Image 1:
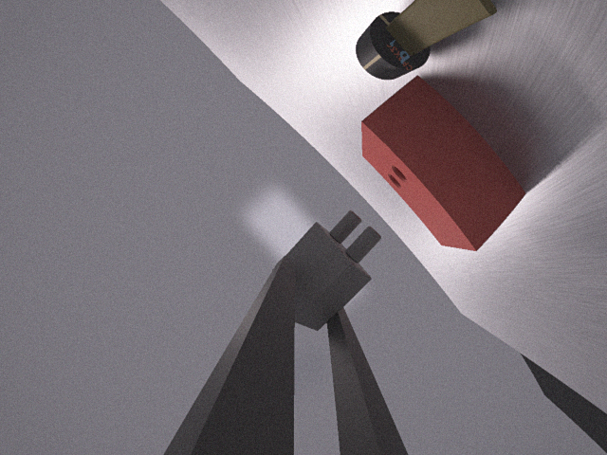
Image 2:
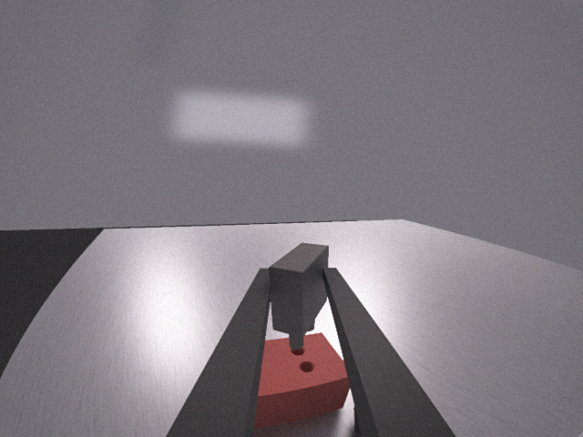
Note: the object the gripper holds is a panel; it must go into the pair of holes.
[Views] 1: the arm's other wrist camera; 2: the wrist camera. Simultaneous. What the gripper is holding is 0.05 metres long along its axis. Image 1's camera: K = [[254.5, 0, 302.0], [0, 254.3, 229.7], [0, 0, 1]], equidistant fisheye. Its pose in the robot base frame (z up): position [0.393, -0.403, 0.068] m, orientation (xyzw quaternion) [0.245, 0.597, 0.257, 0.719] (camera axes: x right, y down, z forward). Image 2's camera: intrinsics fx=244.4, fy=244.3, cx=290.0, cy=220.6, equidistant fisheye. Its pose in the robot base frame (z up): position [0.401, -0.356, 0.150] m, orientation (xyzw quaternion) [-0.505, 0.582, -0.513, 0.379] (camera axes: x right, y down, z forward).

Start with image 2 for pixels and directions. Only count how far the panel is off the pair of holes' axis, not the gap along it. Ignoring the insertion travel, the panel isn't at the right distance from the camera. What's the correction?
Move it farther from the camera.
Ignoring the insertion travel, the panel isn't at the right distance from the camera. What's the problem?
It's too close to the camera.
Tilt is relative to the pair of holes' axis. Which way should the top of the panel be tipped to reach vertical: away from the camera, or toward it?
away
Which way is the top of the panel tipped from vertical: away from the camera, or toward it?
toward
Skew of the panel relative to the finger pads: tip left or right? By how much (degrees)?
Right, 1 degree
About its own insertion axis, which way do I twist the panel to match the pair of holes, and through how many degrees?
Counterclockwise, through 43 degrees.
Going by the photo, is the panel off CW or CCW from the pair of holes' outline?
It's off 43° CW.
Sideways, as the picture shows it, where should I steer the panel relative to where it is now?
Further right
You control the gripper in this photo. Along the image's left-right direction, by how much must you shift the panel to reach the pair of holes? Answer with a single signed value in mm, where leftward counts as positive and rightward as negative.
-2 mm
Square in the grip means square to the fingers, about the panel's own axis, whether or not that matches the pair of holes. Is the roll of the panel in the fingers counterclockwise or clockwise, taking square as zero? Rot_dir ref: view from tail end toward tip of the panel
Clockwise
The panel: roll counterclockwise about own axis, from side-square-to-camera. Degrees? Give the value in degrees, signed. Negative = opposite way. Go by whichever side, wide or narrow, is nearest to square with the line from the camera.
-23
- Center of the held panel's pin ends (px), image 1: (365, 222)
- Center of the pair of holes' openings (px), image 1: (396, 178)
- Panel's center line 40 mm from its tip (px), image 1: (306, 285)
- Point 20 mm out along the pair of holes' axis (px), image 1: (367, 204)
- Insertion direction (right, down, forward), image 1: [0.73, -0.66, -0.17]
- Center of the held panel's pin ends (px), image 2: (302, 336)
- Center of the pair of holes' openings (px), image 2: (302, 358)
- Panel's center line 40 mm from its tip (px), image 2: (302, 273)
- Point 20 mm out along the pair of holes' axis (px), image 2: (305, 335)
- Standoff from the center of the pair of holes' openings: 27 mm
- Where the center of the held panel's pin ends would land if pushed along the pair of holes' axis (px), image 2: (298, 368)
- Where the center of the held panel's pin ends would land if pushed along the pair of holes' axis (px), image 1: (408, 183)
